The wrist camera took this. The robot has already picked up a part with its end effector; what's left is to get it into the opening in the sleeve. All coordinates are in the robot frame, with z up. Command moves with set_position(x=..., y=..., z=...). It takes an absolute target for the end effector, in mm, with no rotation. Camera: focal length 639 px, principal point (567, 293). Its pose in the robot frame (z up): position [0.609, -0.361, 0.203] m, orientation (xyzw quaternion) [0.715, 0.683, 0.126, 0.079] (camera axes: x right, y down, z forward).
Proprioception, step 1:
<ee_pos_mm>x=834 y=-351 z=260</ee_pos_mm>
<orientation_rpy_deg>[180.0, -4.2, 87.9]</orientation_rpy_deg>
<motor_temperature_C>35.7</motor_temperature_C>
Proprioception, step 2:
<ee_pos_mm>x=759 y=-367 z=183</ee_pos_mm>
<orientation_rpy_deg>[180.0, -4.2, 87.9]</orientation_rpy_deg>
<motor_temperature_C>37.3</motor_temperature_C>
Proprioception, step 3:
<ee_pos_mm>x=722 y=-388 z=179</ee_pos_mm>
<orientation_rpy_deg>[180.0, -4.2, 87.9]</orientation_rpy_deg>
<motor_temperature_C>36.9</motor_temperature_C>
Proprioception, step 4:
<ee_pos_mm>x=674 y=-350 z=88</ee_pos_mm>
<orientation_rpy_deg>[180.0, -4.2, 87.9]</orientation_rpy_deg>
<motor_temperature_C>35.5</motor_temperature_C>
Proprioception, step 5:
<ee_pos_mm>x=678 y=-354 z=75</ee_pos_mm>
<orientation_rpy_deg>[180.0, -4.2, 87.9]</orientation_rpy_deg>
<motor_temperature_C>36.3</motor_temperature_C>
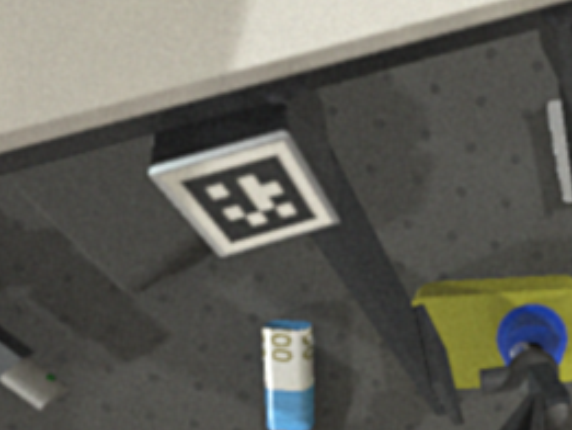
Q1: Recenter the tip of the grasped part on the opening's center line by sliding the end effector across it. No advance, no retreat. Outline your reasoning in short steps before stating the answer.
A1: Now at x=678 y=-354 z=75
Move by x=1 y=3 z=0
x: 678 + 1 = 679
y: -354 + 3 = -351
z: 75 + 0 = 75
Final answer: set_position(x=679, y=-351, z=75)
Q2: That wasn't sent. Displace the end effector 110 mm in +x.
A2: set_position(x=788, y=-354, z=75)
